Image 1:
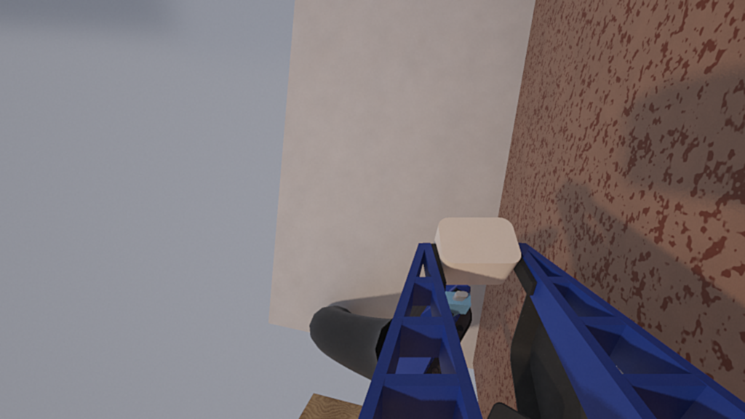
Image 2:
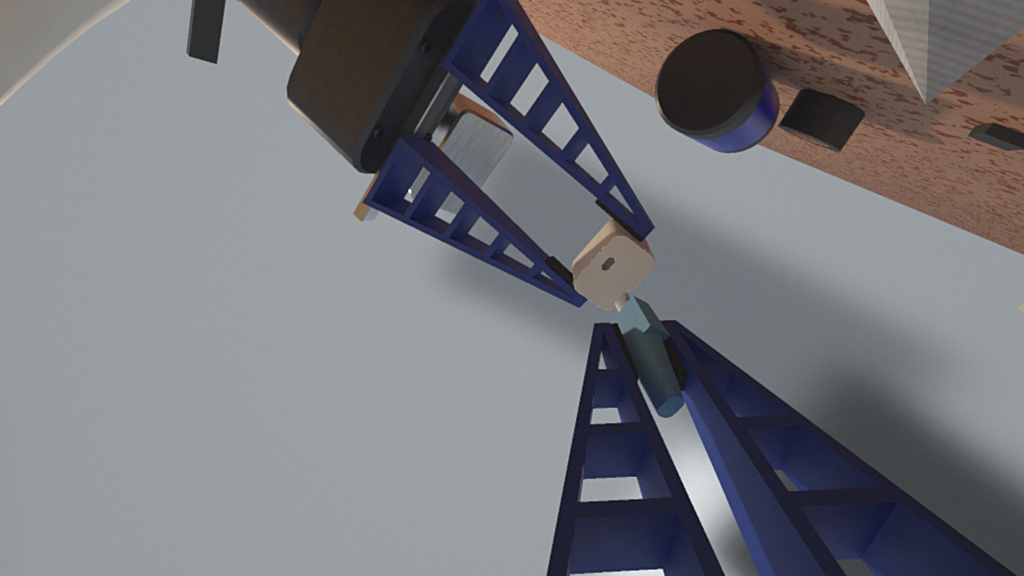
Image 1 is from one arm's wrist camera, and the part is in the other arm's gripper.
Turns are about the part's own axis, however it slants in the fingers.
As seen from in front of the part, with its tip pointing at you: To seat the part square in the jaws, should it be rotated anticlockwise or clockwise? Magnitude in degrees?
clockwise, 31°
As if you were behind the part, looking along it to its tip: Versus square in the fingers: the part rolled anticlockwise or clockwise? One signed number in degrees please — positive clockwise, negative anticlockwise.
31
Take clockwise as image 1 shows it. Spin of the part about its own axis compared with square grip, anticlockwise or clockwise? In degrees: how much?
anticlockwise, 31°
